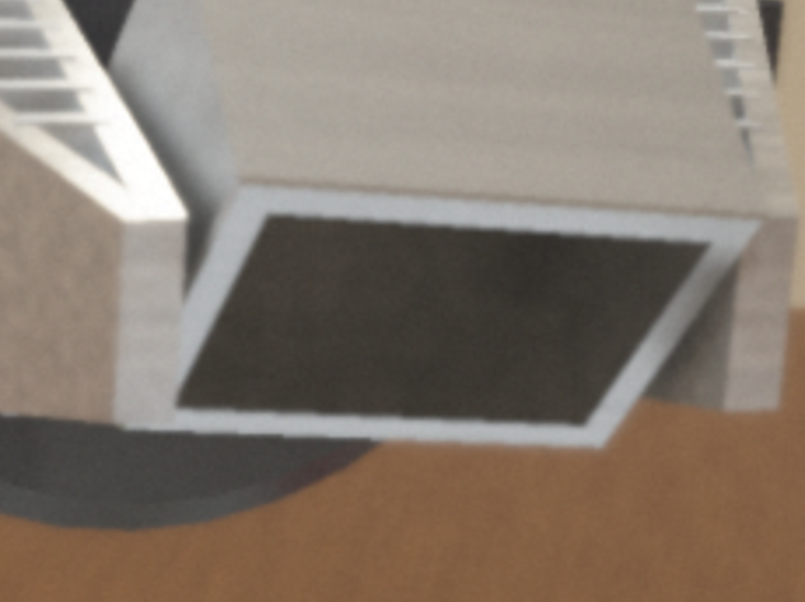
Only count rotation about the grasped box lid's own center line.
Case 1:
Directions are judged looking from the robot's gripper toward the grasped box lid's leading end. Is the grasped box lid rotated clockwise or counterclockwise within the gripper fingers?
Counterclockwise
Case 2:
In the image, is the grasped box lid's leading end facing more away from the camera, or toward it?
Toward
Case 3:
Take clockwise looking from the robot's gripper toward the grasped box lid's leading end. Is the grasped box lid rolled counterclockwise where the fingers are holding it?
Yes
